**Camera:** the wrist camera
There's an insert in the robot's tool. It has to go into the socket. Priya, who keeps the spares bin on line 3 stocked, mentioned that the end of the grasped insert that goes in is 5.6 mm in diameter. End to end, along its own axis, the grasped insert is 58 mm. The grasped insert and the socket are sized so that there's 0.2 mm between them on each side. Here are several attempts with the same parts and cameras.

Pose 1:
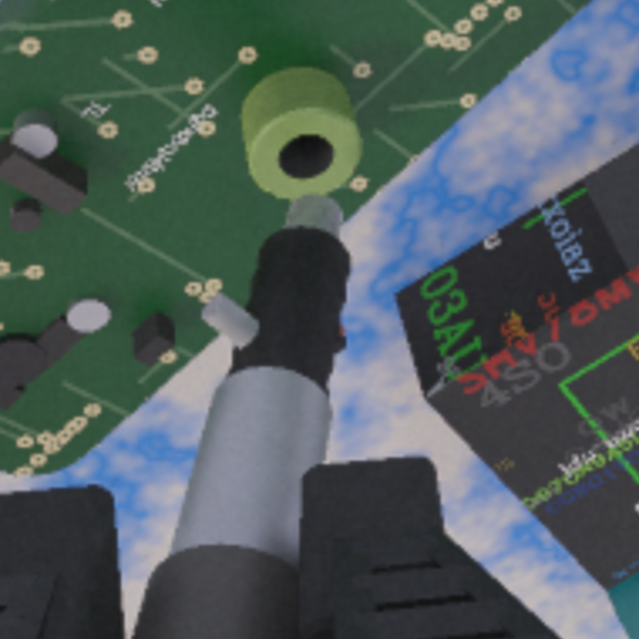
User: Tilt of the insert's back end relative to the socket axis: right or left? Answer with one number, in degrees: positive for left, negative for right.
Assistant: +16.8
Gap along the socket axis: 6.8 mm

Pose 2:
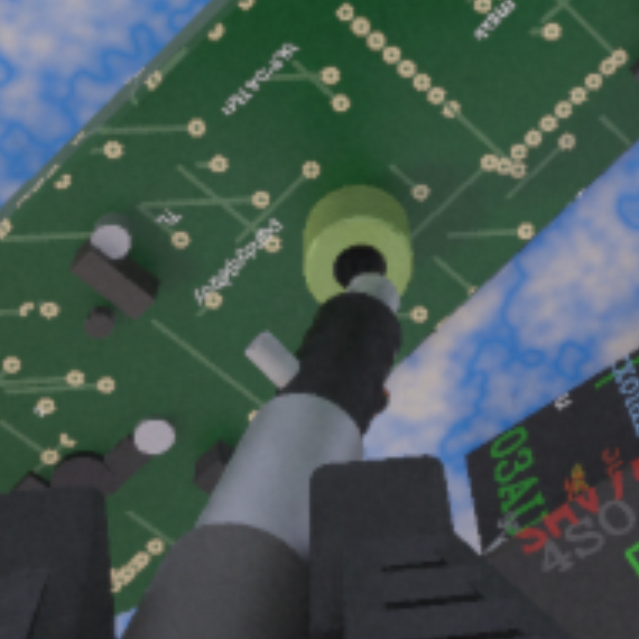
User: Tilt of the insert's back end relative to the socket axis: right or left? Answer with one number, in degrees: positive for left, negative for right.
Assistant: +16.0
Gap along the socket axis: 7.1 mm

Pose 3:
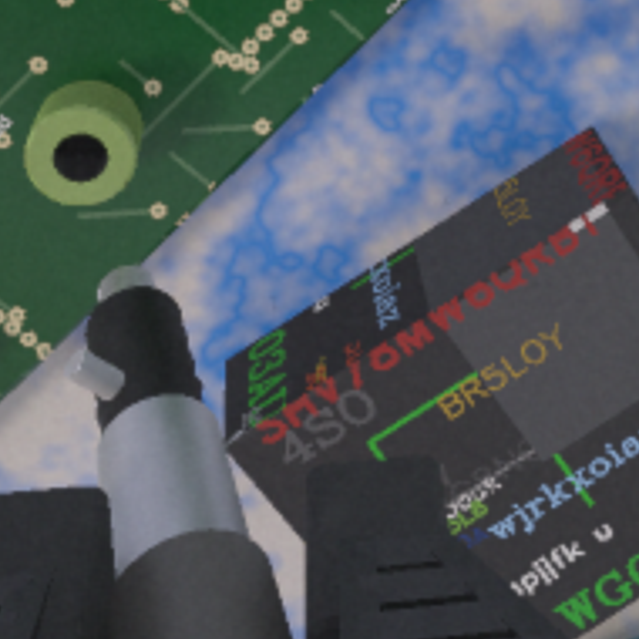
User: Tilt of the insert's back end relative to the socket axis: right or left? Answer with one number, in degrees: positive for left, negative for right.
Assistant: -11.4
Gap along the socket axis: 16.2 mm

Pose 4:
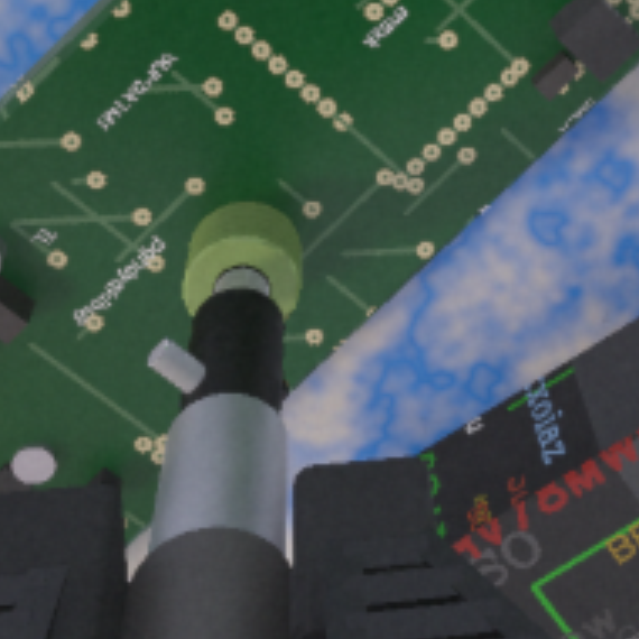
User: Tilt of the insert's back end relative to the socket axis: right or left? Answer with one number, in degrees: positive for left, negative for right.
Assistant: 0.0
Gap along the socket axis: 0.1 mm
